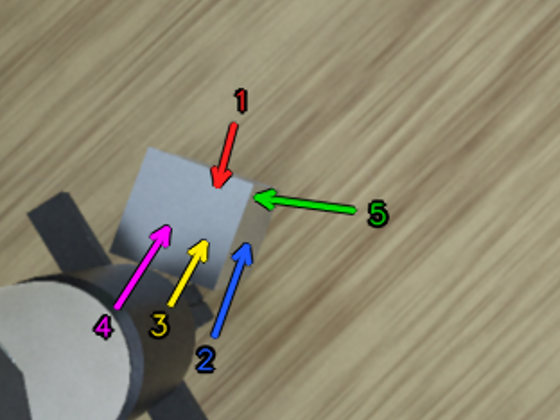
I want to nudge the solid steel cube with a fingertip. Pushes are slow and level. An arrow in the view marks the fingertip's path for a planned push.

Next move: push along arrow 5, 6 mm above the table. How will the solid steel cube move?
It slides, and turns counterclockwise by about 30° (seen from above).
